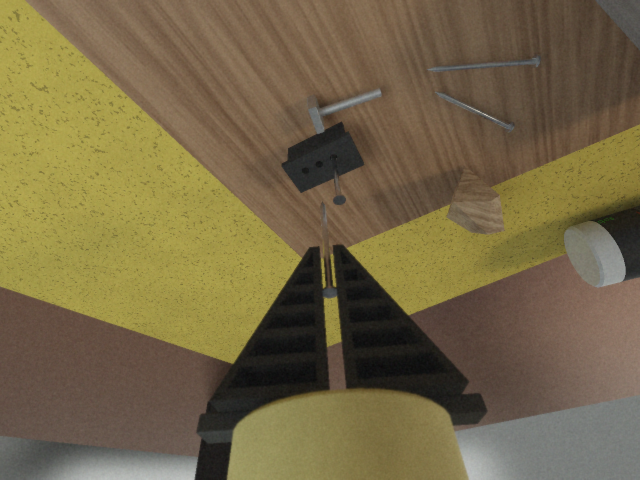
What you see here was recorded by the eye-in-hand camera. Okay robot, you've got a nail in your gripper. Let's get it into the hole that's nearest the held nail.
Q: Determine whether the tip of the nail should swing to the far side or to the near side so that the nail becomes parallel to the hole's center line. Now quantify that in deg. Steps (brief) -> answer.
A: If it were straight, the nail would be seen about 41° from end-on
It's seen about 37° from end-on
Its back end leans 41 - 37 = 4° to the near side, so its tip points to the far side
Final answer: 4° to the near side
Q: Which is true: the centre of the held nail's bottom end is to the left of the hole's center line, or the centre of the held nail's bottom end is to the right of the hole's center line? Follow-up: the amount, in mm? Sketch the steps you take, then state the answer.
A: Tip at (322, 201), hole at (319, 164)
Gap along the axis ≈ 41.9 mm
Pushed straight in, it lands at (318, 160)
Its miss has a component of 0.1 px left
Scale that way ≈ 1.49 px/mm
Offset = 0.1 / 1.49 = 0.1 mm
Final answer: 0.1 mm left
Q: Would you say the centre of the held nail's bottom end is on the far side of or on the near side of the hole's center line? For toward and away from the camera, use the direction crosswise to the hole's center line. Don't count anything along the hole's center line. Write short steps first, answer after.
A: Tip at (322, 201), hole at (319, 164)
Gap along the axis ≈ 41.9 mm
Pushed straight in, it lands at (318, 160)
Its miss has a component of 4.0 px to the near side
Scale that way ≈ 1.26 px/mm
Offset = 4.0 / 1.26 = 3.2 mm
Final answer: Near side
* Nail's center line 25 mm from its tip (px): (324, 230)
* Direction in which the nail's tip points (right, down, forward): [-0.04, -0.69, 0.72]
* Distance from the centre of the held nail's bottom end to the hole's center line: 3.2 mm
